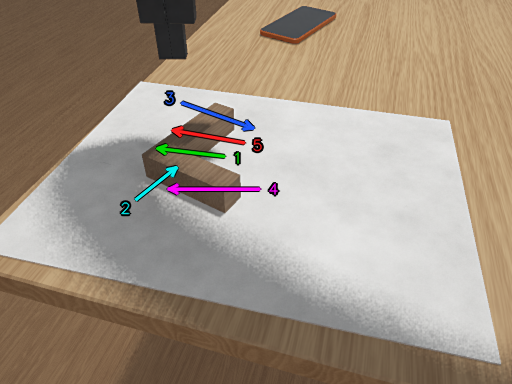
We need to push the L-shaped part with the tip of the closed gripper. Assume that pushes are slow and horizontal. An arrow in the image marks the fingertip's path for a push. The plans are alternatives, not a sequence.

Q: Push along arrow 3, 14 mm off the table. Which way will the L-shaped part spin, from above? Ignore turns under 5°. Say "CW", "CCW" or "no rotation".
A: CW

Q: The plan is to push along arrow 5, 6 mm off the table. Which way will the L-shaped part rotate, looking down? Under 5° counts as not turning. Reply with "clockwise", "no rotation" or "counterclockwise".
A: counterclockwise

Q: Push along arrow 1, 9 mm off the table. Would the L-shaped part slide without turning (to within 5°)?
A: No
